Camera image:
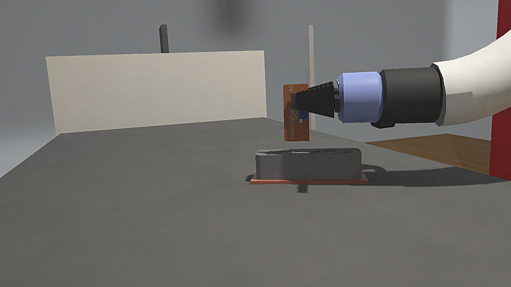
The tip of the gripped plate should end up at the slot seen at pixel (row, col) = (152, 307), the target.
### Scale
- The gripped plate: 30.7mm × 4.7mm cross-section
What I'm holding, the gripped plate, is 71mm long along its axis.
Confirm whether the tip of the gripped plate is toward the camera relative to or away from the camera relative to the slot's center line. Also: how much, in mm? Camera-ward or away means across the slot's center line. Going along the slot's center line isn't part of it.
Unclear from this view: somewhere between 14 mm toward and 12 mm away. I'd look again from closer, or from another side.

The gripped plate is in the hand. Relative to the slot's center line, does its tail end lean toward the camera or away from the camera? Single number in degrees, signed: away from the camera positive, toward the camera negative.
5

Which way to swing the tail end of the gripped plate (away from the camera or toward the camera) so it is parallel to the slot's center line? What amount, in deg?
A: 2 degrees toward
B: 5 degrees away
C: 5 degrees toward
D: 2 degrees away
C

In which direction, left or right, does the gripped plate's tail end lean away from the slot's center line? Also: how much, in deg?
0 degrees

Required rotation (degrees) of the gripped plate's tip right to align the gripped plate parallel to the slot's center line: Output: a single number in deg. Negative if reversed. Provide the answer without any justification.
0

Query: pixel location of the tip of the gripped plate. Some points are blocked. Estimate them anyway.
(296, 141)

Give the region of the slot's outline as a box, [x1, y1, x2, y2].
[294, 152, 320, 153]

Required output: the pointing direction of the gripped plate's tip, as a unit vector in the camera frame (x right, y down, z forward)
[0.03, 1.00, 0.08]

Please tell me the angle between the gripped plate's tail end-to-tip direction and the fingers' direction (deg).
90 degrees

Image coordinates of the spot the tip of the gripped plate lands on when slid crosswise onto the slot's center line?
(307, 139)

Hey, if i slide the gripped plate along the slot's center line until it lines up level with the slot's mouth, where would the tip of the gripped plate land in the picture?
(297, 154)

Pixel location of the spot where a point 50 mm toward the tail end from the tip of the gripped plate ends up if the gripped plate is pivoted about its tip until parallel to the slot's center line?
(295, 101)
